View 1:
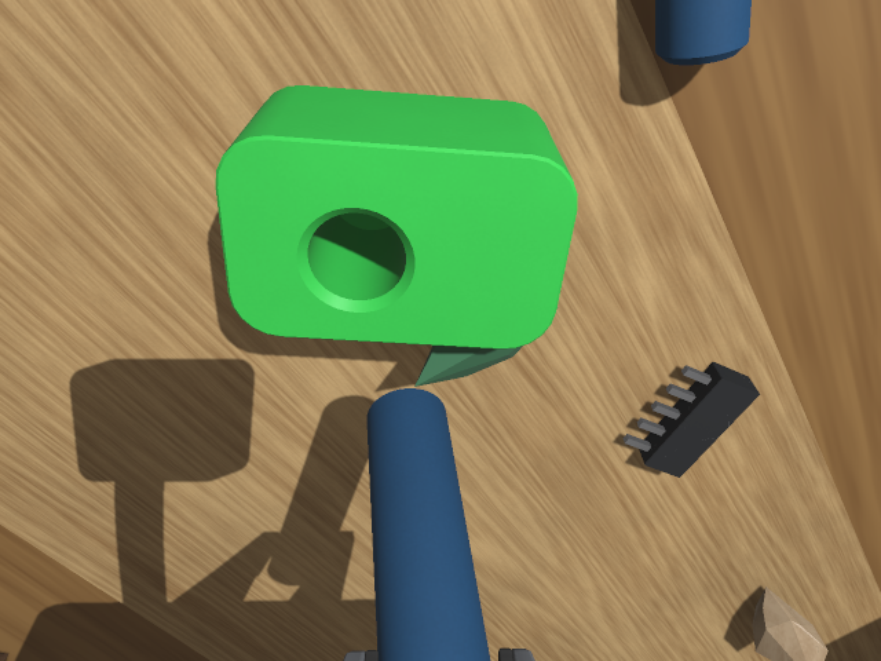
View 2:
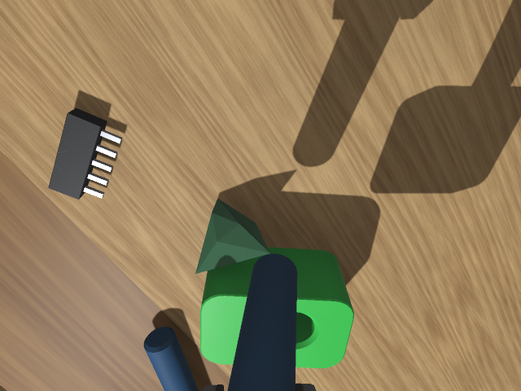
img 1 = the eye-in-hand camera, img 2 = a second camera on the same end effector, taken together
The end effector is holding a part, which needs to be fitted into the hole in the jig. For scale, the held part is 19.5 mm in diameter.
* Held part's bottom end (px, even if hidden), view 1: x=406, y=411
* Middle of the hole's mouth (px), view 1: x=356, y=262
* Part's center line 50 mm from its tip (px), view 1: x=427, y=602
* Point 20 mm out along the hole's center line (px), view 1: x=346, y=312
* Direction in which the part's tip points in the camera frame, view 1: [-0.12, -0.62, 0.78]
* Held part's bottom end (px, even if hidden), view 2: x=275, y=270
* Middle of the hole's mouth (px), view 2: x=293, y=331
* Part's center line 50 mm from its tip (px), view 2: x=265, y=359
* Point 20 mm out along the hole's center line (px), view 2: x=297, y=366
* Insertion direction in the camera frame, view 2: [-0.01, -0.46, 0.89]
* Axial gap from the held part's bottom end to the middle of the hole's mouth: 3 mm
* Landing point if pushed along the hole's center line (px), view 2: x=274, y=266
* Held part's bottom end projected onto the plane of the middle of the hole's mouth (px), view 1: x=406, y=403
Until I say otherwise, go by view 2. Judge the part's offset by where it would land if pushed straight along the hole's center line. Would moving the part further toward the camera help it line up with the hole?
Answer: No
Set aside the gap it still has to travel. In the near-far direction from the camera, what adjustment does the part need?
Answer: Move it farther from the camera.
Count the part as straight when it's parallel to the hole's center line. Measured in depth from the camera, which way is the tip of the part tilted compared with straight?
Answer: Away from the camera
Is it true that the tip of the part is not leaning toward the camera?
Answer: Yes
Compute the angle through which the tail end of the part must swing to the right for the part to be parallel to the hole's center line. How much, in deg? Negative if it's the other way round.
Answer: +6
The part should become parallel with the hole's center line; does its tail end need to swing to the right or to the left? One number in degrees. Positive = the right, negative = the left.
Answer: +6
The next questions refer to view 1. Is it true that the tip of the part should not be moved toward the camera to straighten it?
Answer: Yes
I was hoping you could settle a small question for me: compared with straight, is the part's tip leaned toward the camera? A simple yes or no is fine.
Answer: Yes
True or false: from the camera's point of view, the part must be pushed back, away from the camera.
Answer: False
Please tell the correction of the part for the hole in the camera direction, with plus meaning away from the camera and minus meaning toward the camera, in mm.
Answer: -38 mm
